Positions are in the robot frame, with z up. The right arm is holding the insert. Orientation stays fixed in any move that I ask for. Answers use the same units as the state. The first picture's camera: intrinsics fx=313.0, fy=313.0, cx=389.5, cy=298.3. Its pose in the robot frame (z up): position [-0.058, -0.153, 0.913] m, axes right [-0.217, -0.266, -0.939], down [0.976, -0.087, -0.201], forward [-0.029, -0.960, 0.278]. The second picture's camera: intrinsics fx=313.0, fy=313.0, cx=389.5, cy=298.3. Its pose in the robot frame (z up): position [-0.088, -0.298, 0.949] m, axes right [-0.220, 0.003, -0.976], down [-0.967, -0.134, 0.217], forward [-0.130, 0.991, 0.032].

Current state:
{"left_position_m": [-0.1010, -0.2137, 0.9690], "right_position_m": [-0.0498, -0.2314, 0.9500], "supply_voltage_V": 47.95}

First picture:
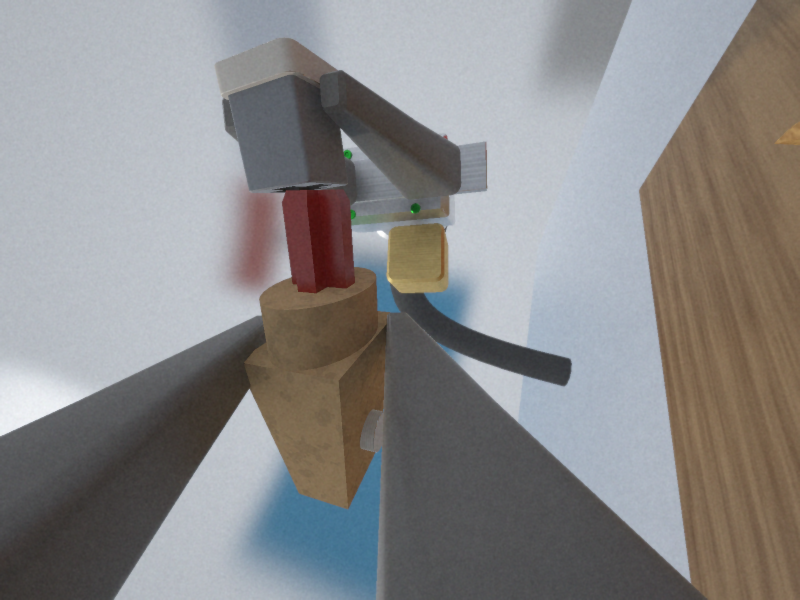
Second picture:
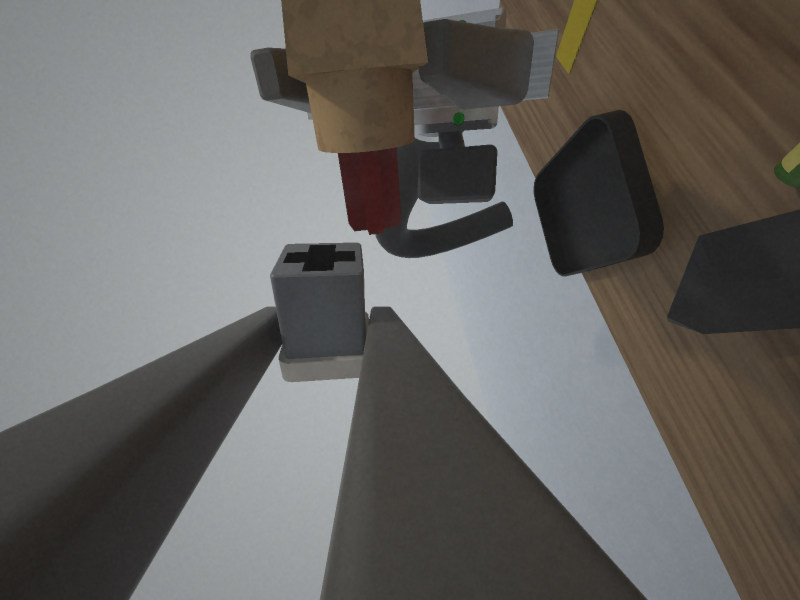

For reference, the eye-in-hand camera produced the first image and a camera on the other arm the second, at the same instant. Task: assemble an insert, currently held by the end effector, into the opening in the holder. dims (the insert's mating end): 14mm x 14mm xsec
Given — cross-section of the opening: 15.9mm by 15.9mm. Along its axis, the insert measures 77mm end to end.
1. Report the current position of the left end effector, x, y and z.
[-0.1010, -0.2137, 0.9690]

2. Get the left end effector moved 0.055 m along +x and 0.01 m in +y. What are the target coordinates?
[-0.0460, -0.2037, 0.9690]

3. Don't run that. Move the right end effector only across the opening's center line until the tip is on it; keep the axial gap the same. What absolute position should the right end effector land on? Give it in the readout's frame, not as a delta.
[-0.0529, -0.2467, 0.9631]
